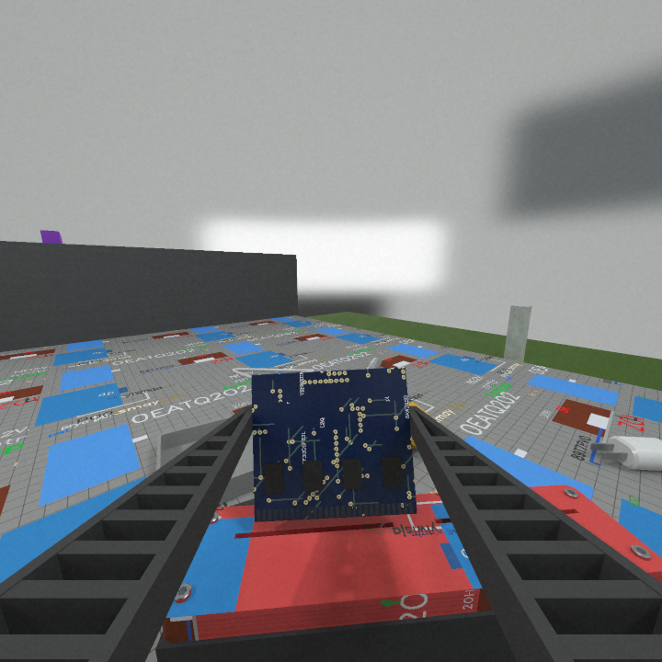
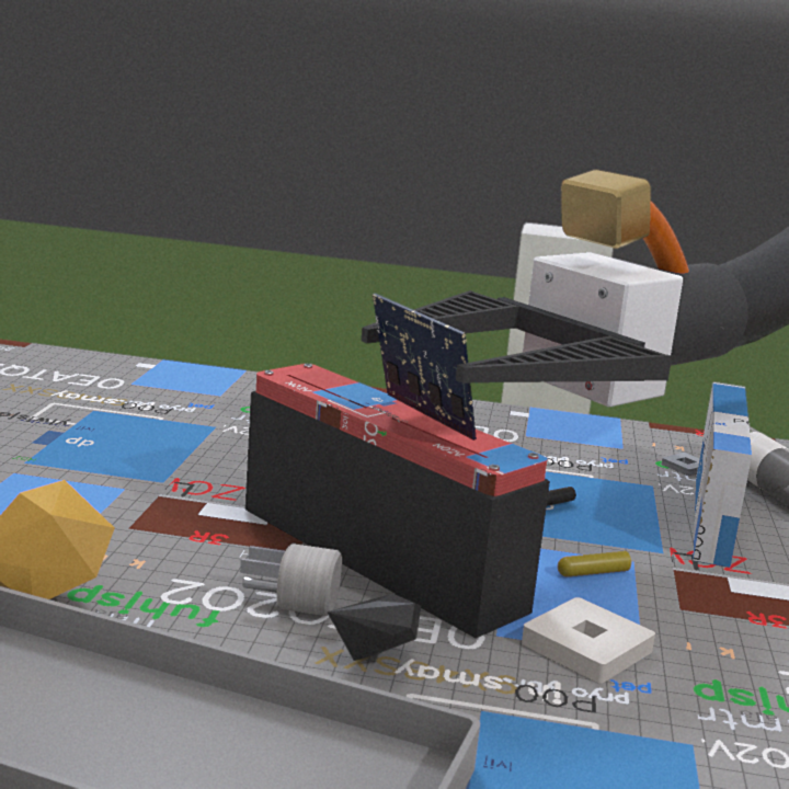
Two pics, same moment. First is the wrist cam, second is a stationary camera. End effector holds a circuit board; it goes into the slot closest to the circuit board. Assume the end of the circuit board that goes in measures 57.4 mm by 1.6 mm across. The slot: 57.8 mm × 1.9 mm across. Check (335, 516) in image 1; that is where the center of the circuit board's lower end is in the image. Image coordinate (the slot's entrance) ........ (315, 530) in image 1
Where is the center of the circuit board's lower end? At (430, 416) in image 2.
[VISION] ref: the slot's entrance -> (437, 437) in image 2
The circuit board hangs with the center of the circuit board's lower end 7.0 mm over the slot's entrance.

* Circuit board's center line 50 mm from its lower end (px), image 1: (328, 375)
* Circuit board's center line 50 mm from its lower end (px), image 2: (417, 316)
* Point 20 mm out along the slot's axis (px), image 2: (442, 393)
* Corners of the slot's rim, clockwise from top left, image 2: (391, 418), (394, 417), (488, 456), (484, 457)
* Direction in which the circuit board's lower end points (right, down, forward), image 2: [0.12, 0.84, 0.52]
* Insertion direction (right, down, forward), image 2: [-0.09, 0.95, 0.31]
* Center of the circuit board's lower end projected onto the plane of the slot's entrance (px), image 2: (428, 431)
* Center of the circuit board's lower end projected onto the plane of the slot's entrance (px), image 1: (335, 533)
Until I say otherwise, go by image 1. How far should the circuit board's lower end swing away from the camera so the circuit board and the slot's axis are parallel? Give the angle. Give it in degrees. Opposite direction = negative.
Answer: 18
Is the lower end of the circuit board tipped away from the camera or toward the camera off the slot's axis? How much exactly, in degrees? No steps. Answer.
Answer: Toward, 18°
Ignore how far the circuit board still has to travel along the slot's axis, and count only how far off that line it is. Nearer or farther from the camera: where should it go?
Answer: farther
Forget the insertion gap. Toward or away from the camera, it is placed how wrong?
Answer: Too much toward the camera
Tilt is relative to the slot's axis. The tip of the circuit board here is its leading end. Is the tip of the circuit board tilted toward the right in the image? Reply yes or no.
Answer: yes
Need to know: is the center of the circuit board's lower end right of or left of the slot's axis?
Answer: Right
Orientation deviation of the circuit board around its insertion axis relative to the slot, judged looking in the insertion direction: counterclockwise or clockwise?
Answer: clockwise
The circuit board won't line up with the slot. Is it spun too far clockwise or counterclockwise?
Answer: It's spun 5° too far clockwise.
